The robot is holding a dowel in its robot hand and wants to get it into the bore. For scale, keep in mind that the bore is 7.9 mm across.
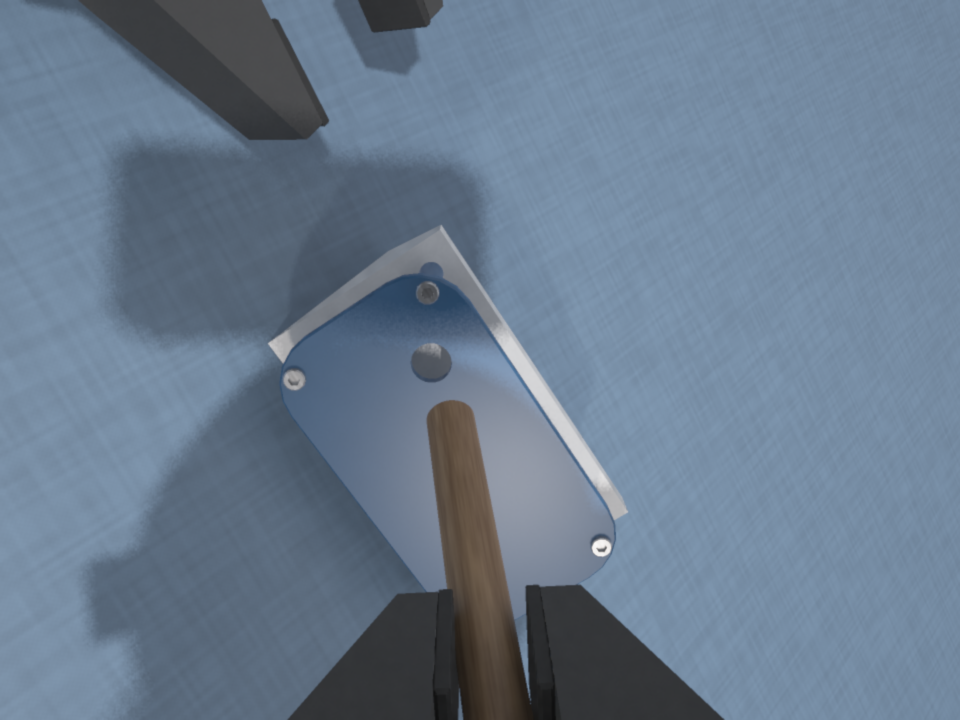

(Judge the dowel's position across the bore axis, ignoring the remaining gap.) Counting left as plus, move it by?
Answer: 4 mm
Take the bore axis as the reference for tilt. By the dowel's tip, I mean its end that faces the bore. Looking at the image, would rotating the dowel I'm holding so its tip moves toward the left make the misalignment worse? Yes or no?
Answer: Yes
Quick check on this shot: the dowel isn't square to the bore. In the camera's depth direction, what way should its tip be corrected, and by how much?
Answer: Away from the camera, 18°
